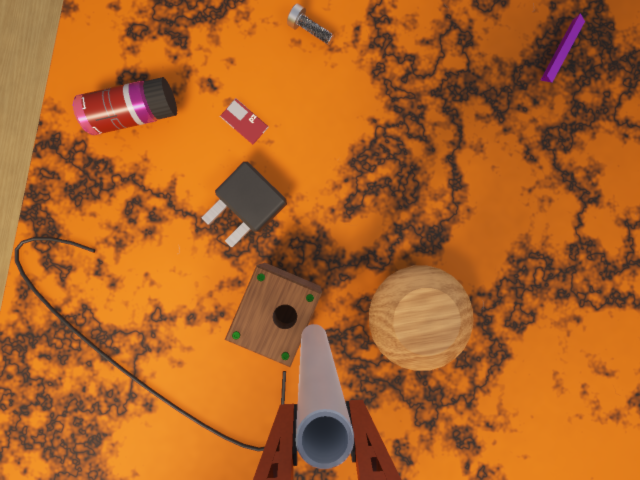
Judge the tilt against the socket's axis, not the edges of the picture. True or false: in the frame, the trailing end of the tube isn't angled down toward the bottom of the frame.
True

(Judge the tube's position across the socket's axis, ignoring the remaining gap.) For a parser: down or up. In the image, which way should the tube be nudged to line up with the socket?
up

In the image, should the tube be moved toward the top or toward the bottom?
Top

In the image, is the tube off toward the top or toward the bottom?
Bottom

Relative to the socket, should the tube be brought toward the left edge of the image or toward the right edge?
It should be brought toward the left edge.

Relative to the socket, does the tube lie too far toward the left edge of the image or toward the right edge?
It lies too far toward the right edge.
